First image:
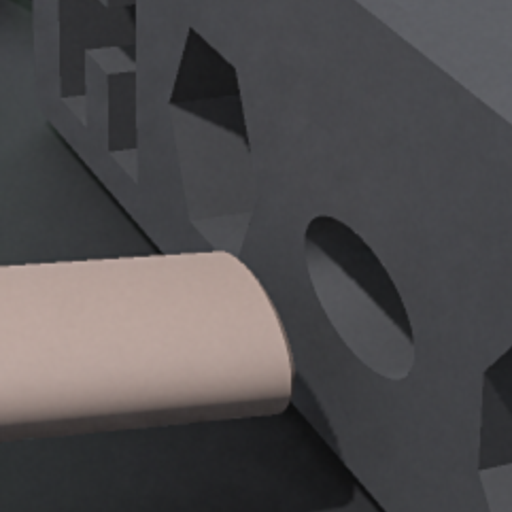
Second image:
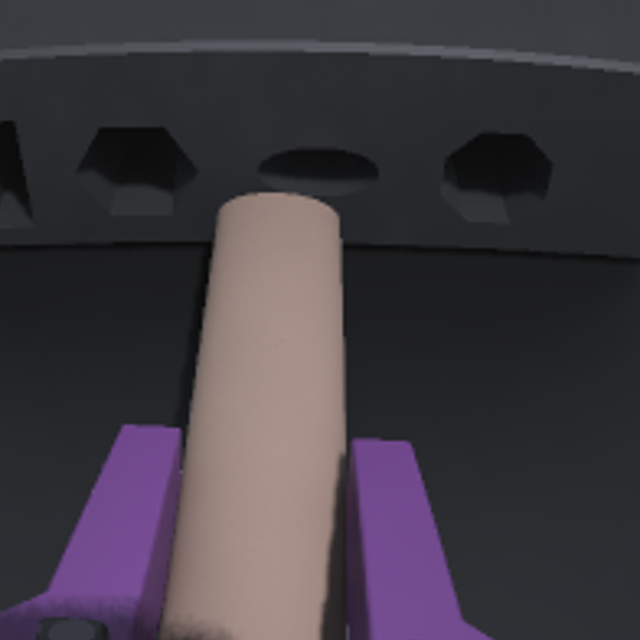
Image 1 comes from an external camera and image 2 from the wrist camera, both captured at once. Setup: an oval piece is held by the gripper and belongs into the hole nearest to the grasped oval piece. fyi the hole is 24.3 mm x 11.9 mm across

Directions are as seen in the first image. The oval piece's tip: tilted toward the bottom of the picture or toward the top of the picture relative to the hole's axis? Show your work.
Tip at [252, 330]
10 mm back along its center line: [146, 339]
If it were straight, that would be at [147, 349]
The difference has a component of 9.9 px toward the top of the picture
At about 11.18 px/mm, that's 9.9 / 11.18 = 0.9 mm
Its tail end leans asin(0.9 / 10) = 5° that way, so its tip points toward the bottom of the picture
So: Down
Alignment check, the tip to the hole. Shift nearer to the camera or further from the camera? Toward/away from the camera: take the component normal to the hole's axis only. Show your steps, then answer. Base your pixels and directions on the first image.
The first image: tip at [252, 330], hole at [357, 295]
The second image: tip at [278, 216], hole at [318, 172]
Let g be the gap along the axis, d the offset away from the first image's camera, and s the offset downward in the first image
s ≈ 1.4 mm
In the first image it looks 9.9 mm out along the axis: 0.93 g + 0.37 d = 9.9
In the second image it looks -8.4 mm across the axis (right is positive): -0.92 d + 0.39 s = -8.4
Solving: g = 6.8 mm, d = 9.7 mm
So: Nearer
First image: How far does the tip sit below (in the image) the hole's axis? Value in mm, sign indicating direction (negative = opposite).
1.4
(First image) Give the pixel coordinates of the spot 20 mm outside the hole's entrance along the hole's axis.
[141, 333]
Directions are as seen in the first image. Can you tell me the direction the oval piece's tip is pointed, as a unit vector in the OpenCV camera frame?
[0.87, -0.05, 0.49]
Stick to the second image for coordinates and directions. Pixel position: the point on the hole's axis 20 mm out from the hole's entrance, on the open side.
[323, 234]
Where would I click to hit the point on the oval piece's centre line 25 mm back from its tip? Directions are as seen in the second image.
[274, 292]
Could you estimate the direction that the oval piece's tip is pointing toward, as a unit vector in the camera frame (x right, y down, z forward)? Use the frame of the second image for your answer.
[0.11, -0.75, 0.66]
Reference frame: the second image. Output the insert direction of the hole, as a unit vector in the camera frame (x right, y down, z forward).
[0.07, -0.80, 0.60]
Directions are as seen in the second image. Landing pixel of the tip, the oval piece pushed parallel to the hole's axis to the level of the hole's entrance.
[278, 195]
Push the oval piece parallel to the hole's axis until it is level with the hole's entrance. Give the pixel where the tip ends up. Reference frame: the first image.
[321, 318]
